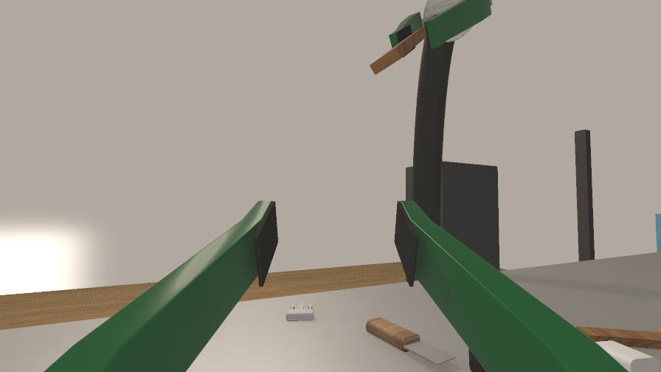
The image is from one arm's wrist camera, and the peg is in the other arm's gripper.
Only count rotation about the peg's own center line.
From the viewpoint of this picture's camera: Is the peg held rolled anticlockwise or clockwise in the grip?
Anticlockwise
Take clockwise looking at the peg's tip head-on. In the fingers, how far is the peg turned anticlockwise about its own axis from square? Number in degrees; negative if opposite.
+14.9
